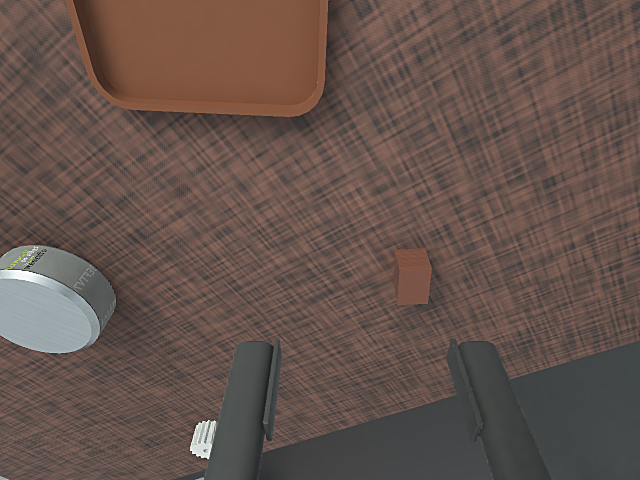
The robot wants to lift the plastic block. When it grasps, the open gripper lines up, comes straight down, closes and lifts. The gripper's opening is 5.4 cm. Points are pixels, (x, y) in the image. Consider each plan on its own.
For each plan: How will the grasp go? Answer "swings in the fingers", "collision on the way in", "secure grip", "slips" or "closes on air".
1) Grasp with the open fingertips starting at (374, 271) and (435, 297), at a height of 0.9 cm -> secure grip
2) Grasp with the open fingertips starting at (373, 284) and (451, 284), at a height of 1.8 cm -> secure grip
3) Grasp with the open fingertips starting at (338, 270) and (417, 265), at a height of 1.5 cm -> collision on the way in
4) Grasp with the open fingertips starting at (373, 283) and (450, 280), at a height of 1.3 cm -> secure grip
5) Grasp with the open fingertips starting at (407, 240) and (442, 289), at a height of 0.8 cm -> slips
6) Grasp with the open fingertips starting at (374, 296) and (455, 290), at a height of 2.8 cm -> closes on air
